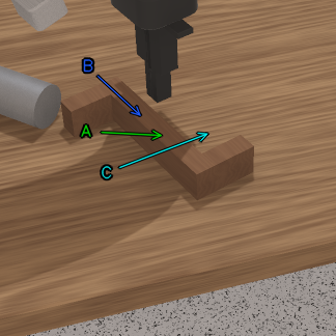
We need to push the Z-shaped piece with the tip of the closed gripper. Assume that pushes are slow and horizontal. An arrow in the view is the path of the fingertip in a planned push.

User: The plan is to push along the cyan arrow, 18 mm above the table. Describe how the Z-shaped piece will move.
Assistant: It slides, and turns counterclockwise by about 30° (seen from above).
